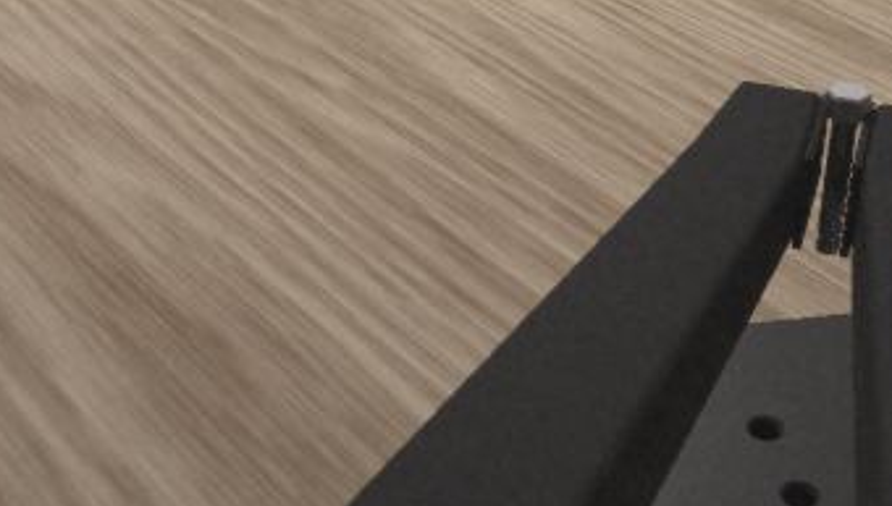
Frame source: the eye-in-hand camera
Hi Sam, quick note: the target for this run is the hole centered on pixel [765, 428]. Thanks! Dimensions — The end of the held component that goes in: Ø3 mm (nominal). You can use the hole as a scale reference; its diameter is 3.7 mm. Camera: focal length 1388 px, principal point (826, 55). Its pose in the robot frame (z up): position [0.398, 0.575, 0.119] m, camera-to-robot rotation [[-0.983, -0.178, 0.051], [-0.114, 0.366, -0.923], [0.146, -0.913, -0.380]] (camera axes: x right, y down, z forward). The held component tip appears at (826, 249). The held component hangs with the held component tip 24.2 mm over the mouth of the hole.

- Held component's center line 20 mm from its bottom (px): (848, 95)
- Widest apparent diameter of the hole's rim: 31 px
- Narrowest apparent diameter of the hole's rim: 19 px
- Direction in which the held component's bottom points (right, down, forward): [-0.12, 0.91, 0.39]
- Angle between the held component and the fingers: 90°
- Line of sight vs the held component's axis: 59°
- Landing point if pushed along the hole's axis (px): (798, 417)
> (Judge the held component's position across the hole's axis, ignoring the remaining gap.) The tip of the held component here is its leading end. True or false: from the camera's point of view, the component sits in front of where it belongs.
False
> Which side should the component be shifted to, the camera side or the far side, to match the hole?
The camera side, 3.1 mm.
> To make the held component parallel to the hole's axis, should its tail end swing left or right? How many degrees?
Right, 1°
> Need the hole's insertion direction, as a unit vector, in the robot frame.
[0.00, 0.00, -1.00]
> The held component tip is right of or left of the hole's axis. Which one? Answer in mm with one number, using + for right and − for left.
+3.7
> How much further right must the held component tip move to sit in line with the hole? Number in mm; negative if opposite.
-3.7
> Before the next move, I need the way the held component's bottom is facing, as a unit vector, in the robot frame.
[-0.02, -0.01, -1.00]
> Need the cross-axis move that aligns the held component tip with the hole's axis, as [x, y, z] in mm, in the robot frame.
[3.6, 3.2, 0.0]
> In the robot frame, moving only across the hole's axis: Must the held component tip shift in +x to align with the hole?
Yes
